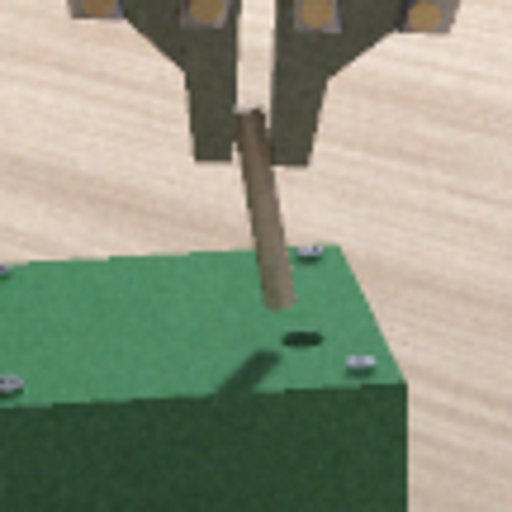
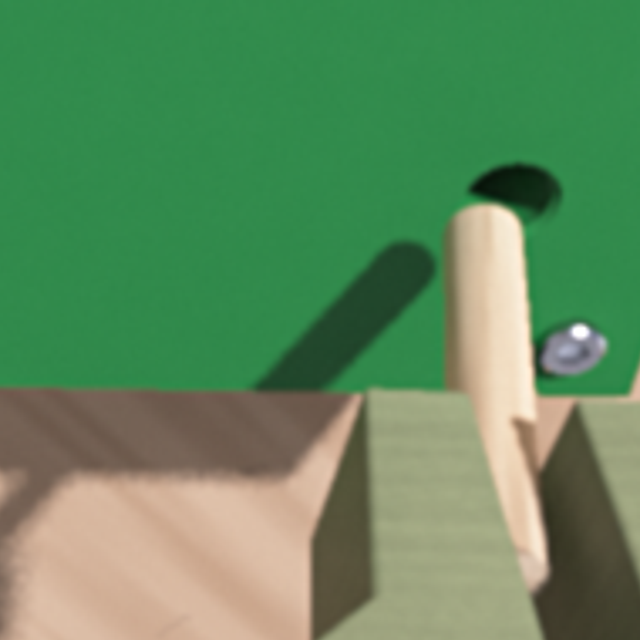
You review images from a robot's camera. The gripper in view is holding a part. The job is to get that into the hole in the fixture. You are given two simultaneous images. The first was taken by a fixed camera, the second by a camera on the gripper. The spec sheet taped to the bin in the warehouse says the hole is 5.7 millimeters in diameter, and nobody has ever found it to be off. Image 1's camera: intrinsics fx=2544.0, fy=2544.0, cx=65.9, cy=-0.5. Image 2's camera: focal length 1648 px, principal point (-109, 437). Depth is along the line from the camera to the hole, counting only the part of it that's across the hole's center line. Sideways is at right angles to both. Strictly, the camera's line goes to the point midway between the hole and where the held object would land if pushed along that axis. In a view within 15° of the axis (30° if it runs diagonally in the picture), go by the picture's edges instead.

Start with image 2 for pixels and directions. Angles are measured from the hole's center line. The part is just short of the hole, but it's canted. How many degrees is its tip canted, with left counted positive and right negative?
-6°

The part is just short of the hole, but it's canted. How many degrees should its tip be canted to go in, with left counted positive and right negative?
+6°

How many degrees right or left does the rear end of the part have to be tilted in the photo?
6° right.

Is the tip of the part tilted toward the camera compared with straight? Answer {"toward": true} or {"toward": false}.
{"toward": false}

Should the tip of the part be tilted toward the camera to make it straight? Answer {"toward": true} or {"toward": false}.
{"toward": true}

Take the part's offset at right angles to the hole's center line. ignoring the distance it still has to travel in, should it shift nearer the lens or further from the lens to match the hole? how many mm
further from the lens, 2 mm

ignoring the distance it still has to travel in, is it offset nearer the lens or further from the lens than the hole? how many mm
nearer the lens, 2 mm

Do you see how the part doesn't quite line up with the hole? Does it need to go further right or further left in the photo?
It needs to go further right.

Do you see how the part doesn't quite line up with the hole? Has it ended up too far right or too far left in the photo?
It's ended up too far left.

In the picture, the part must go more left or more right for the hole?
More right
